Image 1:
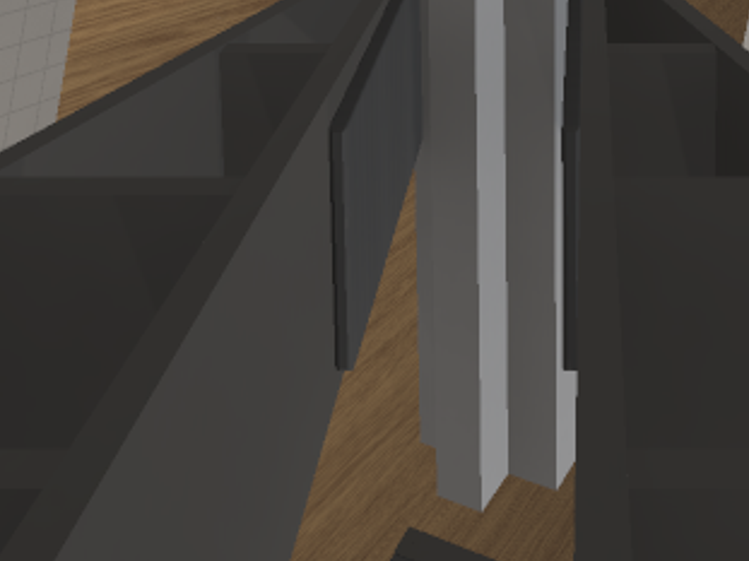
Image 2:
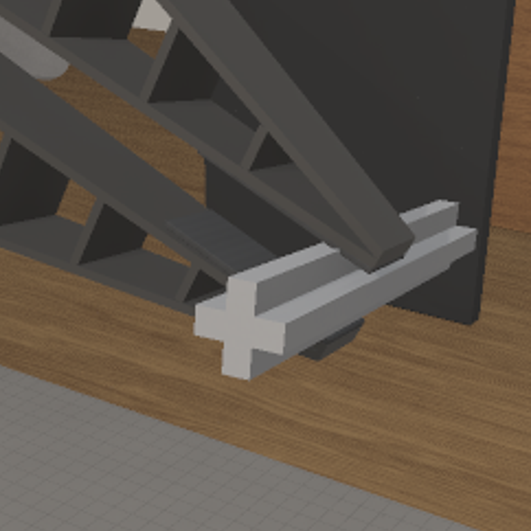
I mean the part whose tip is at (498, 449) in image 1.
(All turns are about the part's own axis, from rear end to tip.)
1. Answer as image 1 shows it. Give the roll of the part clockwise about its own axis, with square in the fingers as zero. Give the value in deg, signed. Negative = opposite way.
+24
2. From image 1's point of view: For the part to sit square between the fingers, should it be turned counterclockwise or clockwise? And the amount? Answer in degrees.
24 degrees counterclockwise
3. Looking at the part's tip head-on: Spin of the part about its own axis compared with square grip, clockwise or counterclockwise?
counterclockwise
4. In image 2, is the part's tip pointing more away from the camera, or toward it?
toward
